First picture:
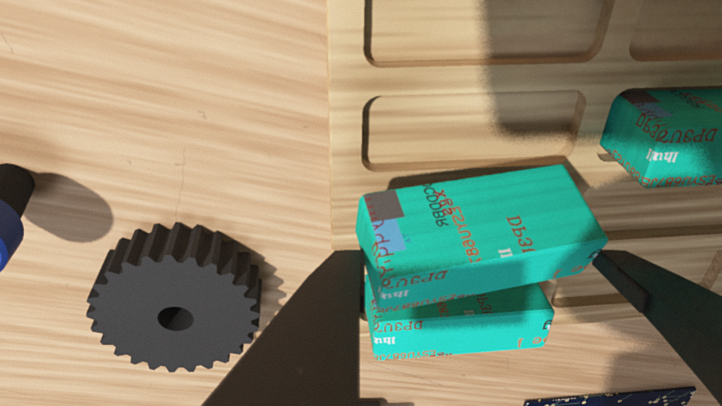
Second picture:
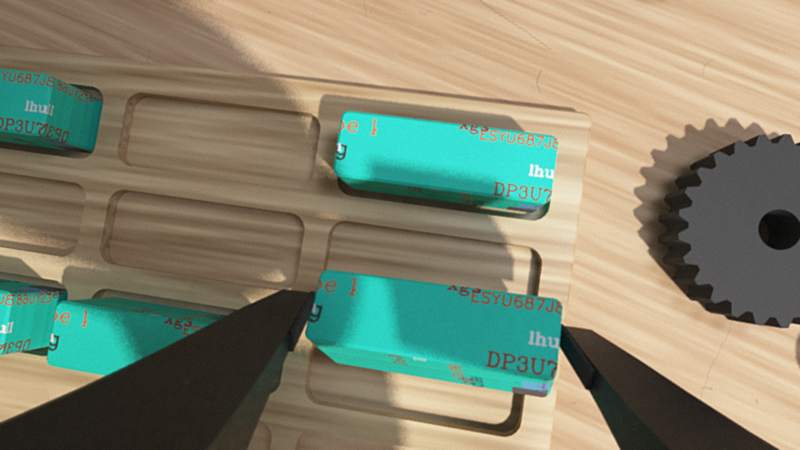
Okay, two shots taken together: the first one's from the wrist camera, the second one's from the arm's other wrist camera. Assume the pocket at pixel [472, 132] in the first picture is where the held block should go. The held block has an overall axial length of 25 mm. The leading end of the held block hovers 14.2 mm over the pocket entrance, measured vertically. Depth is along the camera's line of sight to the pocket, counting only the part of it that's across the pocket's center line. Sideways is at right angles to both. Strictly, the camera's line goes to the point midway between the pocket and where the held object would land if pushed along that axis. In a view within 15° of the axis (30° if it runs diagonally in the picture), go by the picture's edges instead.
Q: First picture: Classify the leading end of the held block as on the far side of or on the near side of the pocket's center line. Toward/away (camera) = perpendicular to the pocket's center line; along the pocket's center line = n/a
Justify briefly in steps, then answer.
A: Leading end at (458, 197), pocket at (472, 132)
Gap along the axis ≈ 14.2 mm
Pushed straight in, it lands at (446, 171)
Its miss has a component of 21.0 px to the far side
Scale that way ≈ 2.85 px/mm
Offset = 21.0 / 2.85 = 7.4 mm
Answer: far side
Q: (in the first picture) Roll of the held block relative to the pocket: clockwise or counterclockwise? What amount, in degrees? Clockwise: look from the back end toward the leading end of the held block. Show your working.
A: Across its leading end, its midline runs from (358, 213) to (551, 182)
Matched to the pocket, that would run from (358, 213) to (551, 182)
So it's rolled about 0°
Answer: 0 deg
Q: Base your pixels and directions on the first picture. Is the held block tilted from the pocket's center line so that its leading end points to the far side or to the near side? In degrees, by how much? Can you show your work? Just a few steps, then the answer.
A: If it were straight, the held block would be seen about 38° from end-on
It's seen about 59° from end-on
Its back end leans 59 - 38 = 21° to the far side, so its leading end points to the near side
Answer: 21 deg to the near side
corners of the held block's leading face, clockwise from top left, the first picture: (361, 194), (562, 163), (540, 199), (356, 230)
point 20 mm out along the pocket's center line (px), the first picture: (495, 167)
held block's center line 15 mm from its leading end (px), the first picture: (478, 242)
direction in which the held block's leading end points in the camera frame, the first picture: [-0.24, -0.80, 0.55]
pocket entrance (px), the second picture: (414, 379)
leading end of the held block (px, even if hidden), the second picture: (441, 346)
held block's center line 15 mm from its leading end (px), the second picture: (434, 331)
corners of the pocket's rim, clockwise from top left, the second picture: (315, 322), (530, 356), (519, 439), (302, 401)
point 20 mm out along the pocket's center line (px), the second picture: (409, 393)
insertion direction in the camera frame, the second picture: [0.09, 0.08, 0.99]
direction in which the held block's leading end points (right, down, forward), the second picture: [0.18, 0.43, 0.89]
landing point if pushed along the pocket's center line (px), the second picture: (442, 340)
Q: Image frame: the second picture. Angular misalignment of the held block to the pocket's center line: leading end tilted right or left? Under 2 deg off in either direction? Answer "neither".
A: right
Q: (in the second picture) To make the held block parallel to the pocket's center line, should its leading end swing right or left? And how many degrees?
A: 5 deg left
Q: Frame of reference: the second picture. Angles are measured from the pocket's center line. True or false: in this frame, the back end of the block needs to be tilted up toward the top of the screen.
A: False
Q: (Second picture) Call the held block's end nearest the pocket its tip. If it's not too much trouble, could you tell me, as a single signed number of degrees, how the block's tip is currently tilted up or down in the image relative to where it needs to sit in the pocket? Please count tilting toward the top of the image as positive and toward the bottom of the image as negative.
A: -21°
